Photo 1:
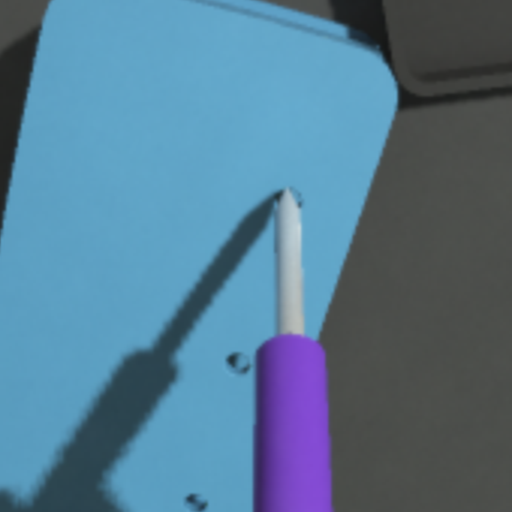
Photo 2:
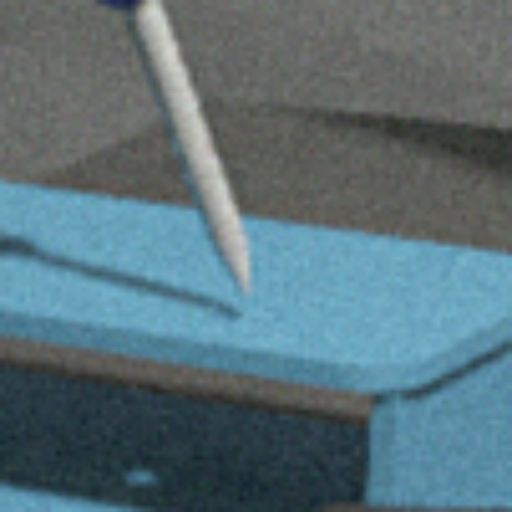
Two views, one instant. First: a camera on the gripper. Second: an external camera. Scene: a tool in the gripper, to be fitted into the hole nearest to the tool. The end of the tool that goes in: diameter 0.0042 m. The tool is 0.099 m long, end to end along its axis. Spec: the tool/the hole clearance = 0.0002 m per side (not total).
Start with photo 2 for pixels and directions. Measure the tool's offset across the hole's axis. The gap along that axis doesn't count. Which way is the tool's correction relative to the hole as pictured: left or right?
Left

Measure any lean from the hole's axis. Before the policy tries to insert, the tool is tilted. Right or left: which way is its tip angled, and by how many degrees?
Right, 21.9 degrees

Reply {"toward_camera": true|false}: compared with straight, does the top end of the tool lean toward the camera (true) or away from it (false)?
{"toward_camera": false}
